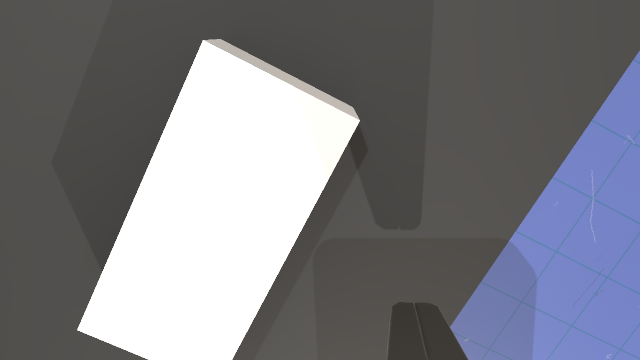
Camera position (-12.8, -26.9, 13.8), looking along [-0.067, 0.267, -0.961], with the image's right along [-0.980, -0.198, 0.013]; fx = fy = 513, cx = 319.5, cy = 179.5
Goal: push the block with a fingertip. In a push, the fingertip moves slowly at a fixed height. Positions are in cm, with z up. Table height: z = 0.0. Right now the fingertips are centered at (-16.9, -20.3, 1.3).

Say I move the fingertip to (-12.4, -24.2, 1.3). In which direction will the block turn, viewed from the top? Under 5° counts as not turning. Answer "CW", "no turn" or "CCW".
CCW
